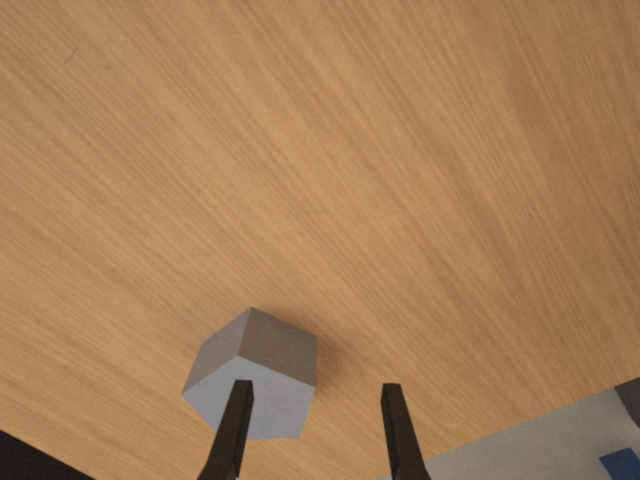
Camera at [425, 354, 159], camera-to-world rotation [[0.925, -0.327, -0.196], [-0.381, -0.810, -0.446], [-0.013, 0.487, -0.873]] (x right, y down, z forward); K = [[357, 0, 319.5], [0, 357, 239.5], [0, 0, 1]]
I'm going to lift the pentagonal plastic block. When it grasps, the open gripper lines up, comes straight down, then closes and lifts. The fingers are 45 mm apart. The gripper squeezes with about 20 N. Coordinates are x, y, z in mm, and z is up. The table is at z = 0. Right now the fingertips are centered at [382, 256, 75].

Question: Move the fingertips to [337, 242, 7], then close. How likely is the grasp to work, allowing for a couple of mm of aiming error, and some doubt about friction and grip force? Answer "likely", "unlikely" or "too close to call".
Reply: unlikely

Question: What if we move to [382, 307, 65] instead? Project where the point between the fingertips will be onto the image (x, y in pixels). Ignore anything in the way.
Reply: [254, 260]

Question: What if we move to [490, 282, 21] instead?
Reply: [547, 164]

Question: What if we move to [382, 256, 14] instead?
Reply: [319, 286]

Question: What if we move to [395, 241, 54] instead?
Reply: [360, 361]

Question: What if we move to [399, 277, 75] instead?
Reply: [341, 335]

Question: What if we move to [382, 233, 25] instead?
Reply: [336, 333]
